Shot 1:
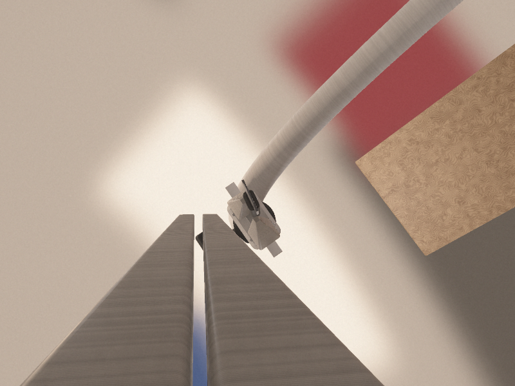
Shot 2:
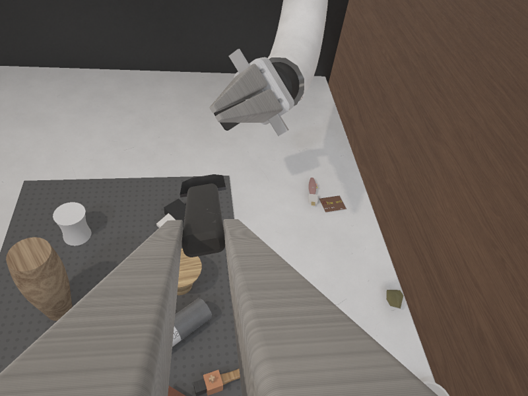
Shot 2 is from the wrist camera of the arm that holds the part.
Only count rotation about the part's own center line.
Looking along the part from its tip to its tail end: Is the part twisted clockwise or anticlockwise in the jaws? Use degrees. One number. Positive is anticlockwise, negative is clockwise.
-10
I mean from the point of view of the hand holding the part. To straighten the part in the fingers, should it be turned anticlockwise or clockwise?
Clockwise
